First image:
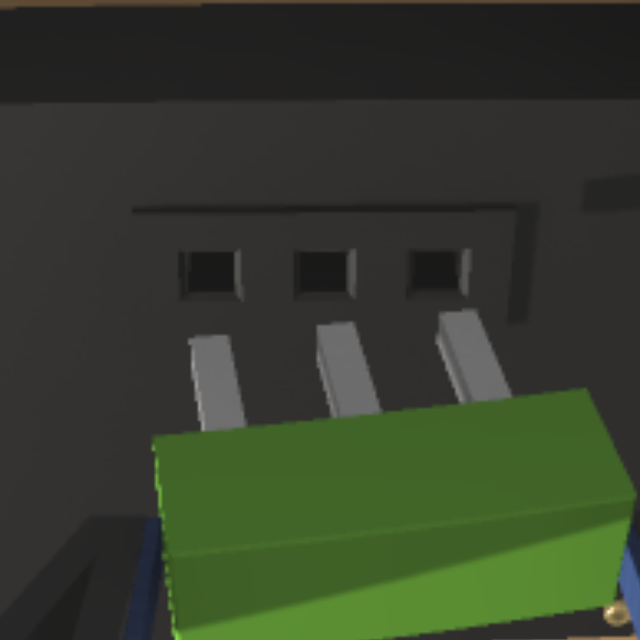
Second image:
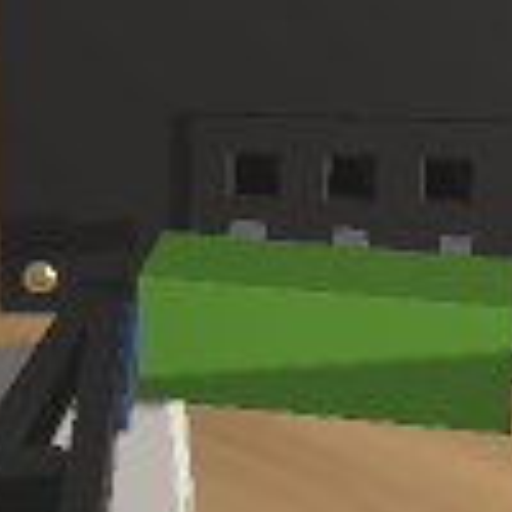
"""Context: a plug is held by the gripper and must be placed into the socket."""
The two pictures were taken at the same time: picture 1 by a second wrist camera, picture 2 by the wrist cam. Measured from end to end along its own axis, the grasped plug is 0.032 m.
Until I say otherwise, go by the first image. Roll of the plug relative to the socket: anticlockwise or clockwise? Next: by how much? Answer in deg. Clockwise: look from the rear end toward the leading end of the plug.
0°

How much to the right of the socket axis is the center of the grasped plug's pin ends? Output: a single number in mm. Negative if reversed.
0.7

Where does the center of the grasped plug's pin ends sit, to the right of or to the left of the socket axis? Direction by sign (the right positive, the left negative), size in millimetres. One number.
0.7

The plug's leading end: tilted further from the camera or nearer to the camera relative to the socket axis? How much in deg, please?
nearer, 1°

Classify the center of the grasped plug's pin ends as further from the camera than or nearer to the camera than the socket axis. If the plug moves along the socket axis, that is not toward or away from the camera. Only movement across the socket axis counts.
nearer

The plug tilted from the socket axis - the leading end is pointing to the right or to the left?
left

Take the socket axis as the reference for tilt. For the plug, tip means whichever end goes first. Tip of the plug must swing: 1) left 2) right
2
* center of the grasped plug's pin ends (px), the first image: [334, 338]
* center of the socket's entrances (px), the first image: [324, 275]
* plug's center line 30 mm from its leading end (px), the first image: [400, 564]
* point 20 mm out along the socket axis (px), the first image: [330, 398]
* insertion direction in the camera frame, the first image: [-0.02, -0.53, 0.85]
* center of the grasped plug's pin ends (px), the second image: [351, 243]
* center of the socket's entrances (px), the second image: [349, 179]
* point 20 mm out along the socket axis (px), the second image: [360, 234]
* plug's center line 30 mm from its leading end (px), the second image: [324, 346]
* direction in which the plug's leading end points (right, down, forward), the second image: [0.17, -0.25, 0.95]
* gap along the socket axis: 14.8 mm
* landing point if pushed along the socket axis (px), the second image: [344, 202]
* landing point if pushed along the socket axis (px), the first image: [329, 251]
